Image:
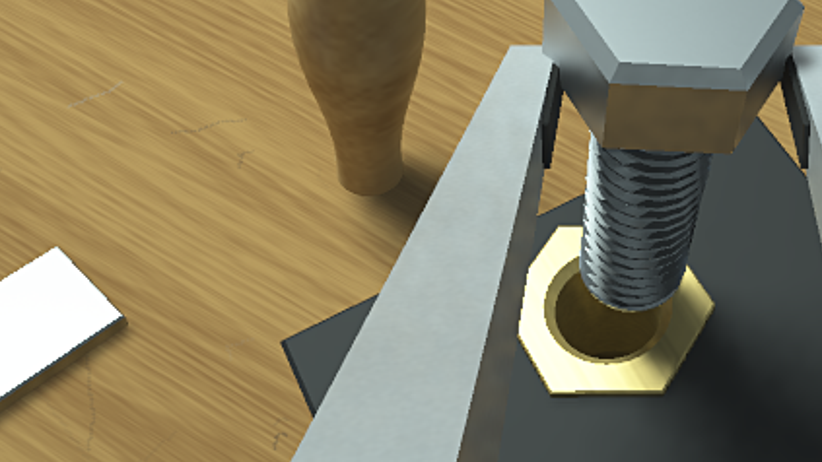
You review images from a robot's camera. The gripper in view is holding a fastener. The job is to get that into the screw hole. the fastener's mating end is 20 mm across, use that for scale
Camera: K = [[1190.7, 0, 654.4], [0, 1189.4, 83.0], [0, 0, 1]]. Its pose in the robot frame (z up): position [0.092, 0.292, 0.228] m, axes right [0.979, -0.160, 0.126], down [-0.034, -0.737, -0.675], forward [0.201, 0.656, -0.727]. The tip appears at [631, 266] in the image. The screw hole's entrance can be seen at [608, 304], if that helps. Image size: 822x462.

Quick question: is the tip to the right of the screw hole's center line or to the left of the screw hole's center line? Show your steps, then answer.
Tip at [631, 266], screw hole at [608, 304]
Gap along the axis ≈ 10.0 mm
Pushed straight in, it lands at [632, 293]
Its miss has a component of 24.6 px right
Scale that way ≈ 5.26 px/mm
Offset = 24.6 / 5.26 = 4.7 mm
So: right

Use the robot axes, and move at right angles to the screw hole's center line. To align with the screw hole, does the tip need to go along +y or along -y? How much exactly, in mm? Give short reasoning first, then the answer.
Move right ≈ -4.7 mm, along [0.99, -0.10, 0.13]
Move to the far side ≈ -2.2 mm, along [0.09, 0.99, 0.07]
y: -4.7 × -0.1 + -2.2 × 0.99 = -1.7 mm
So: -y, 1.7 mm

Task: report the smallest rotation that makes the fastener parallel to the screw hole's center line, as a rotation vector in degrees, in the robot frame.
[0, -6, 0]

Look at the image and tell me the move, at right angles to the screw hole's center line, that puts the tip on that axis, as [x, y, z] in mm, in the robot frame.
[-4.8, -1.7, -0.8]

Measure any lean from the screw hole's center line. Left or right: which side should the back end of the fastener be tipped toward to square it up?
Left

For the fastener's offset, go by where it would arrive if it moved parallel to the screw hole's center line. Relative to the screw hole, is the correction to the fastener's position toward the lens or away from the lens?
Toward the lens

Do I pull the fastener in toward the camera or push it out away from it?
Pull it in toward the camera, 2.2 mm.

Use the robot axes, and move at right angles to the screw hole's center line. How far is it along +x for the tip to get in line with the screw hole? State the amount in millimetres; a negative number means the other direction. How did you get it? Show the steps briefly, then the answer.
Move right ≈ -4.7 mm, along [0.99, -0.10, 0.13]
Move to the far side ≈ -2.2 mm, along [0.09, 0.99, 0.07]
x: -4.7 × 0.99 + -2.2 × 0.09 = -4.9 mm
So: -4.9
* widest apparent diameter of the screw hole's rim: 108 px
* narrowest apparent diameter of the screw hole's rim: 96 px
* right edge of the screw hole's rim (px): [661, 301]
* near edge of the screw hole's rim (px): [610, 354]
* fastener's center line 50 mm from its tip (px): [659, 99]
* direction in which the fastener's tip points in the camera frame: [-0.10, 0.63, 0.77]
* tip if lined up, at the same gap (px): [606, 278]
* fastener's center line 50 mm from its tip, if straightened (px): [626, 101]
